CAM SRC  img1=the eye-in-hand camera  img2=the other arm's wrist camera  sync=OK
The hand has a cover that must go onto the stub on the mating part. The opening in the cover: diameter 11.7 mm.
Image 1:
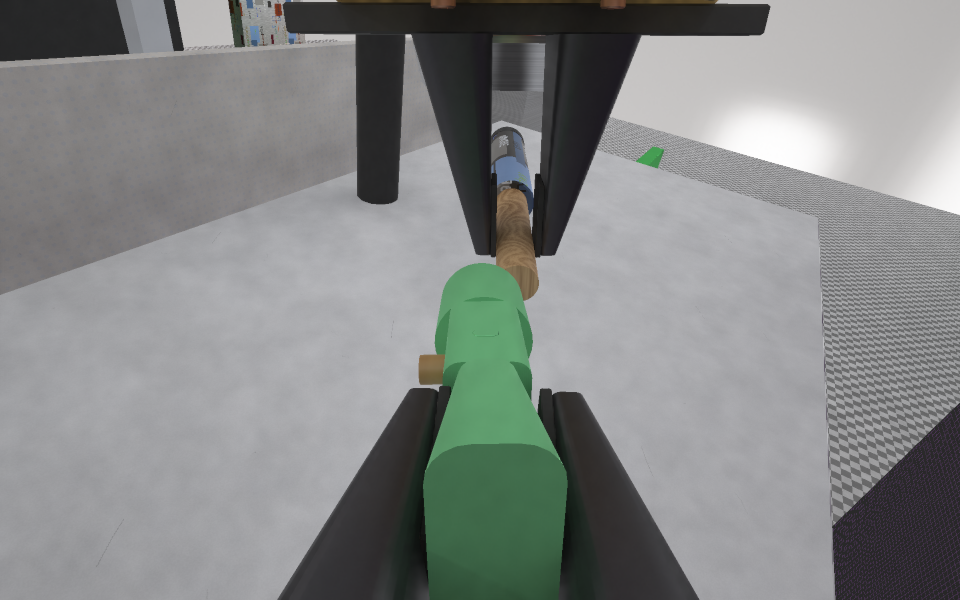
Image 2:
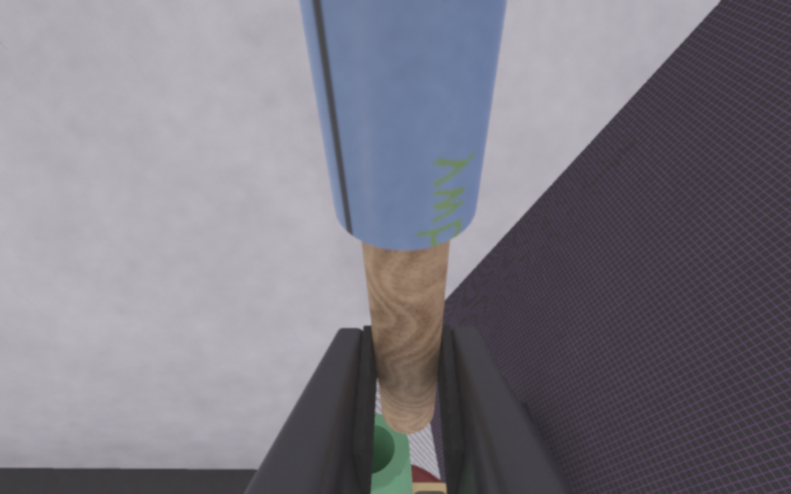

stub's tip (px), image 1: (517,284)
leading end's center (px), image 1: (481,301)
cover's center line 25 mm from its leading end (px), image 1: (484,351)
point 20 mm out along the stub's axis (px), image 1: (521,332)
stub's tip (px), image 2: (407,406)
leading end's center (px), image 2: (368,448)
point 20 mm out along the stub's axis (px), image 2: (408,442)
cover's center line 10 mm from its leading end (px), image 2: (372,472)
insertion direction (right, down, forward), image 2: [-0.02, -0.71, -0.70]
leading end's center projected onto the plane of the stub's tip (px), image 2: (363,424)
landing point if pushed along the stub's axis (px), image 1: (482,271)
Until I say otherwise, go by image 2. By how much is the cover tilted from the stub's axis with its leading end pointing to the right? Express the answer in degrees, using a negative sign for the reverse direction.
-1
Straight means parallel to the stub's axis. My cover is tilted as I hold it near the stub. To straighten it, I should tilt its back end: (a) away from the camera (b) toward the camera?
a
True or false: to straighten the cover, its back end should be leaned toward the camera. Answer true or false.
false
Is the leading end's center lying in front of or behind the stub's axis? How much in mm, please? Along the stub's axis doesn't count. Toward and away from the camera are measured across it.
2.4 mm in front
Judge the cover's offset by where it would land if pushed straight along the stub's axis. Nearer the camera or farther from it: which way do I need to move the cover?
Farther from it.
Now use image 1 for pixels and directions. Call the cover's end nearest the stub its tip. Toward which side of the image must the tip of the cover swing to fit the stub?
Right
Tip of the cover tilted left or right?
Left
